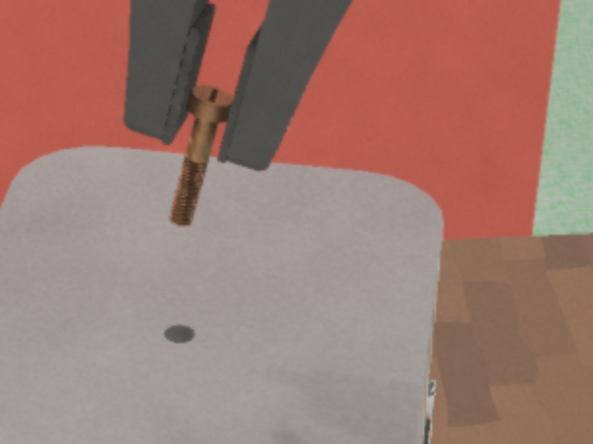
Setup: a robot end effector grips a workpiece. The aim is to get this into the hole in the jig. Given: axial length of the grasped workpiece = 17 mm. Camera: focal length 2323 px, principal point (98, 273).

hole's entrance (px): (179, 334)
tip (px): (180, 221)
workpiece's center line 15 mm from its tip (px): (209, 111)
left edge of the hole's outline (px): (163, 333)
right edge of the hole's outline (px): (195, 334)
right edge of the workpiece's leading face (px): (192, 223)
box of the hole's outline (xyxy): [163, 325, 195, 343]
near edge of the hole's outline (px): (179, 343)
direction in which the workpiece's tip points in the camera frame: [-0.21, 0.85, 0.49]
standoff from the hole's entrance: 16.6 mm
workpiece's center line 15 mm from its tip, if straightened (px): (182, 113)
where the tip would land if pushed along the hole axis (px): (178, 333)
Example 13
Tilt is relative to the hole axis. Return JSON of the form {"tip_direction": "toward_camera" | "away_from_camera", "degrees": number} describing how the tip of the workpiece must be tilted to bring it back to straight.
{"tip_direction": "away_from_camera", "degrees": 5}
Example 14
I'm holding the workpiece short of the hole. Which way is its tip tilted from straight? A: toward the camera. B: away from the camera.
A
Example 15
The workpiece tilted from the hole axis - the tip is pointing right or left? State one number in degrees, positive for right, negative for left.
-12
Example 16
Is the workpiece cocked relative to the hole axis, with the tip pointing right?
no
